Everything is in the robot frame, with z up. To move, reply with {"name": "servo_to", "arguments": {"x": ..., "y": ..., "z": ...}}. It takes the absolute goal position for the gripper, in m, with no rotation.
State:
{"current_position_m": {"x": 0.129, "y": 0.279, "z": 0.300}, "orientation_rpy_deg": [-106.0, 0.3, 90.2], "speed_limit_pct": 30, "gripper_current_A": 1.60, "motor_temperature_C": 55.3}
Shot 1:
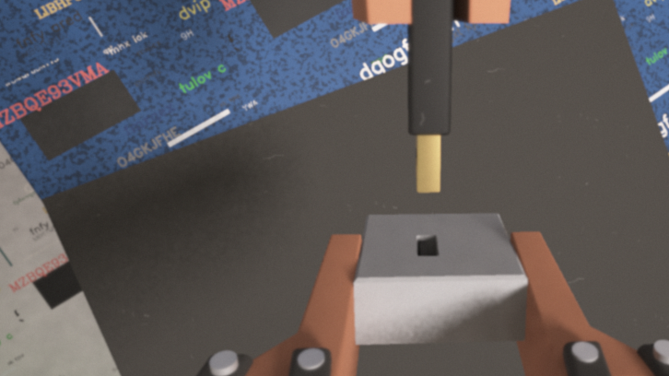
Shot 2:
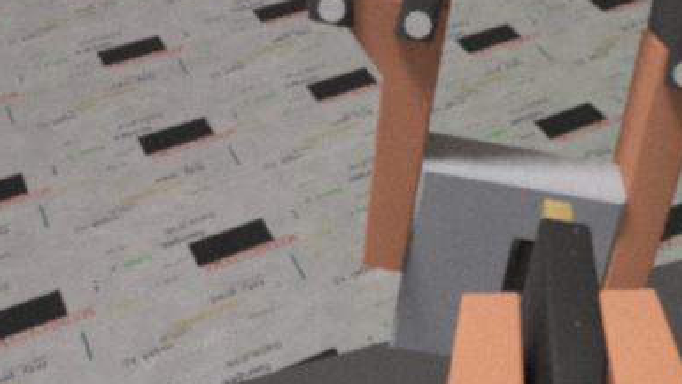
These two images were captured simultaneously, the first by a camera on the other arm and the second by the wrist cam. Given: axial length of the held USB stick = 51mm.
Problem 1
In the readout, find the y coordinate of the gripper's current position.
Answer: 0.279 m
